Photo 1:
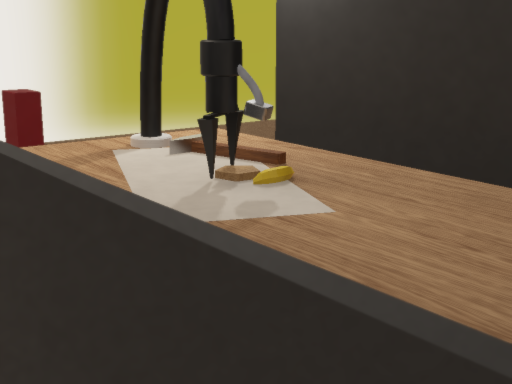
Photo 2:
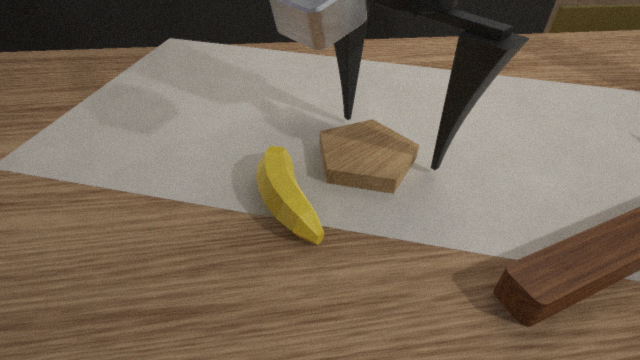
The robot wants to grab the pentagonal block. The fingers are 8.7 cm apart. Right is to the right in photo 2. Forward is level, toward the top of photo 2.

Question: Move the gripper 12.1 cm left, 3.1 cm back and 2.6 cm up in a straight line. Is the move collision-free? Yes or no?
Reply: No
